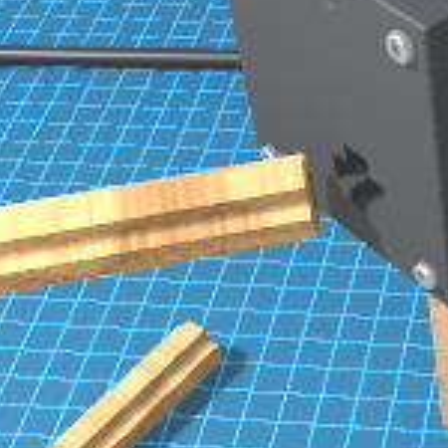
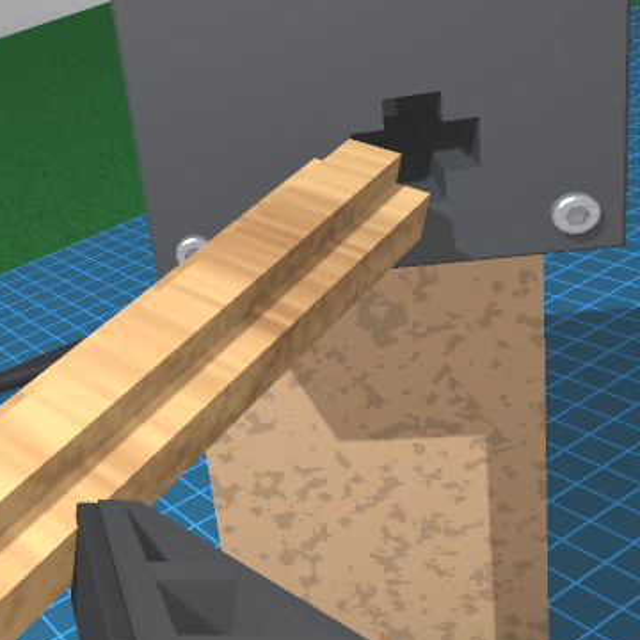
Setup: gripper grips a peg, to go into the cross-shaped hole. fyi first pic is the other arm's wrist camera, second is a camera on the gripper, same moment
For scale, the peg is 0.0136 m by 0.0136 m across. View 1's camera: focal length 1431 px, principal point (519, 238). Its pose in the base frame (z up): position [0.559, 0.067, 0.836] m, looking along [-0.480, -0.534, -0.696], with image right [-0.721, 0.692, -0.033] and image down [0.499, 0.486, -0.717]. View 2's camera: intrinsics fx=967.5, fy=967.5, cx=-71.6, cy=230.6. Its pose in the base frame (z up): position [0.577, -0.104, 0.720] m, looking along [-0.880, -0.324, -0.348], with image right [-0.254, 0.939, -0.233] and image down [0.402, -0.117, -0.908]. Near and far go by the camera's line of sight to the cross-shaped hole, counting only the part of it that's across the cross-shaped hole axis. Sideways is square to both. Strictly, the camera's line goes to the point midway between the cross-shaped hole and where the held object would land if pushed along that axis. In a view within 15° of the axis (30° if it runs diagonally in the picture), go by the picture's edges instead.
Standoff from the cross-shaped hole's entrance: 5.8 mm
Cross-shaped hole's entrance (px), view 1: (360, 183)
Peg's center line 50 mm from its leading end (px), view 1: (18, 247)
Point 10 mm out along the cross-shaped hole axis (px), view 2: (431, 180)
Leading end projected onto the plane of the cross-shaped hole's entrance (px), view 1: (339, 178)
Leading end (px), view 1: (313, 194)
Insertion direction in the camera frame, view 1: [0.72, -0.50, 0.48]
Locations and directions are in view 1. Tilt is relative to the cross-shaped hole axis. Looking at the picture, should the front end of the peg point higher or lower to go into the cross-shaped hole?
higher
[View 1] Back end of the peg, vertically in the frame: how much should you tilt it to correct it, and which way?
21.7°, down
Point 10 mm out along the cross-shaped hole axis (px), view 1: (313, 212)
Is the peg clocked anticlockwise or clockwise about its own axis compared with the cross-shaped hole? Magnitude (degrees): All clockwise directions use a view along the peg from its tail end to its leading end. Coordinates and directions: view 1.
Clockwise, 13.3°
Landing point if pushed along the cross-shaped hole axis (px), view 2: (362, 177)
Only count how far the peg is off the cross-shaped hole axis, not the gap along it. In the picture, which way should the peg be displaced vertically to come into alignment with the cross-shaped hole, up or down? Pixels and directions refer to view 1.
Down
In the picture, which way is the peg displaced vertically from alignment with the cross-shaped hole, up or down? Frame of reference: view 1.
Up
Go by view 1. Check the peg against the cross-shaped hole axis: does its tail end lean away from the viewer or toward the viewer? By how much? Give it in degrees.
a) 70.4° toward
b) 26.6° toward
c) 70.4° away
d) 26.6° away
d
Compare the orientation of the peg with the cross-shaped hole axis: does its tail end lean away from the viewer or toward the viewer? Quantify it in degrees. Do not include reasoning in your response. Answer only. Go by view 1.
Away, 26.6°
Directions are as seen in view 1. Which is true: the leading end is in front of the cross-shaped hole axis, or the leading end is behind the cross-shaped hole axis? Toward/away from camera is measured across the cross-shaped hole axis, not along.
Behind
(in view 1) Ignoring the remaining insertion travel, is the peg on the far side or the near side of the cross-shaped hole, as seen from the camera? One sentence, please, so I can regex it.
It is on the far side.
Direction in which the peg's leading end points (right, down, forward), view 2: [0.72, -0.44, 0.54]
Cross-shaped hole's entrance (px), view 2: (414, 150)
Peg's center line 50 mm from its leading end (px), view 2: (102, 429)
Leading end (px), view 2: (369, 195)
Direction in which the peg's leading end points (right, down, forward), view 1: [0.98, -0.18, 0.07]
